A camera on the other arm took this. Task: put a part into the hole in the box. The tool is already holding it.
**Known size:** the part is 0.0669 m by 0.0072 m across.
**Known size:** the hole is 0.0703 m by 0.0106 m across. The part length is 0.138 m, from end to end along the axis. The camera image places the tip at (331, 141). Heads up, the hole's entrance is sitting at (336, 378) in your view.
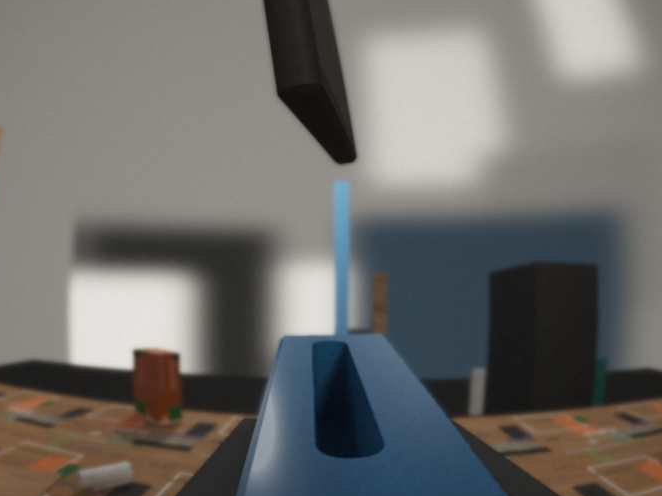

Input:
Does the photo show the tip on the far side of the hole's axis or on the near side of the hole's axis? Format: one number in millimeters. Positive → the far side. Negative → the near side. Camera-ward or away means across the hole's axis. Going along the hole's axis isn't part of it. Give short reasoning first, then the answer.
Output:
Tip at (331, 141), hole at (336, 378)
Gap along the axis ≈ 53.4 mm
Pushed straight in, it lands at (333, 374)
Its miss has a component of 3.6 px to the far side
Scale that way ≈ 1.42 px/mm
Offset = 3.6 / 1.42 = 2.5 mm
Answer: 2.5

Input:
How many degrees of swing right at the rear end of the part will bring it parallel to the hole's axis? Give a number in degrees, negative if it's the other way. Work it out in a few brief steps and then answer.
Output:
Tip at (331, 141)
30 mm back along its center line: (311, 27)
If it were straight, that would be at (327, 27)
The difference has a component of 15.7 px left
At about 4.19 px/mm, that's 15.7 / 4.19 = 3.7 mm
Its rear end leans asin(3.7 / 30) = 7° that way, so its tip points right
Answer: 7

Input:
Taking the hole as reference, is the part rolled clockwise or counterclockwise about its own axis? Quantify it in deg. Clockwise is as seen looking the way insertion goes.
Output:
Clockwise, 12°
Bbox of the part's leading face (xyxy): [283, 92, 354, 165]
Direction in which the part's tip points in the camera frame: [0.14, 0.98, 0.15]
